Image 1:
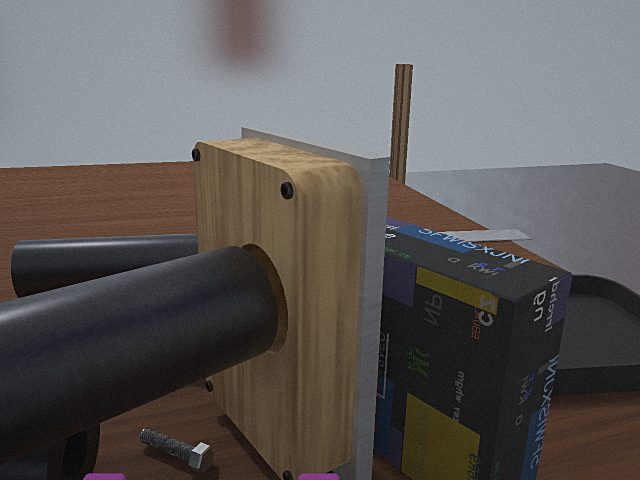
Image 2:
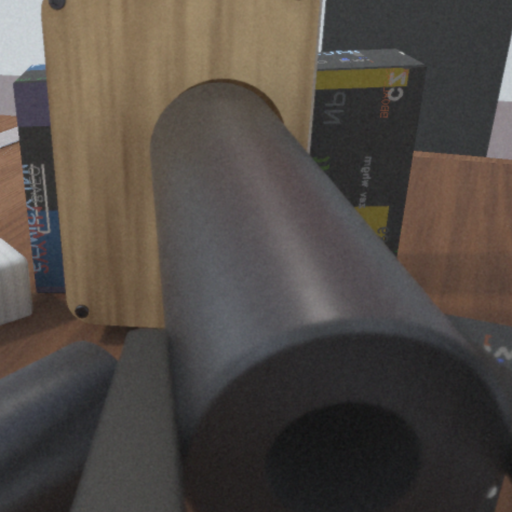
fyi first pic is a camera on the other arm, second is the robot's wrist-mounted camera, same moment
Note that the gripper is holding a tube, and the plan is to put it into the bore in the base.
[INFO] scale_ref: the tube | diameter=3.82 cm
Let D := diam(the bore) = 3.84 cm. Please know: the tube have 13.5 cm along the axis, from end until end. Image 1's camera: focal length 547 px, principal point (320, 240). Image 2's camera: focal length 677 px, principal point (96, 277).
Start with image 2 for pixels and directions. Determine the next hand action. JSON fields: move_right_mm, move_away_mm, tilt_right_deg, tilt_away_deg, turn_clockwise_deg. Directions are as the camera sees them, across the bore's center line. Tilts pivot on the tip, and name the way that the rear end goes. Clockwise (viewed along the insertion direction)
{"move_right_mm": 1.4, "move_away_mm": -0.1, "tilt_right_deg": -9, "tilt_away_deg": 2, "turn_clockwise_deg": 0}
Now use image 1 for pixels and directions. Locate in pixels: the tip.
(241, 300)
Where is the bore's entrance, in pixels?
(258, 298)
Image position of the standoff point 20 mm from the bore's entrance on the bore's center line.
(204, 312)
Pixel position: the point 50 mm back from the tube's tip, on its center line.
(95, 349)
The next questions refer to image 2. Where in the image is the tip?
(214, 148)
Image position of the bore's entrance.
(220, 143)
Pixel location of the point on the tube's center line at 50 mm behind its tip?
(238, 208)
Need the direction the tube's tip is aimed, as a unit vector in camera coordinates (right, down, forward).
[0.05, -0.44, 0.90]
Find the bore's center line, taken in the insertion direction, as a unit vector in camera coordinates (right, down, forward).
[0.20, -0.46, 0.87]
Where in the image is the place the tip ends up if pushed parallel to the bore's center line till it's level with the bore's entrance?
(215, 143)
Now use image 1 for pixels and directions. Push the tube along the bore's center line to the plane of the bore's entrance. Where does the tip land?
(257, 296)
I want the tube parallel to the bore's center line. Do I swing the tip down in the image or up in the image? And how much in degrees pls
down, 3°
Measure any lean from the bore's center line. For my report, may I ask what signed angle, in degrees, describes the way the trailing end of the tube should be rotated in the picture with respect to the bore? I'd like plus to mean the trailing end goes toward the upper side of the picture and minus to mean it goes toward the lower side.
+3°
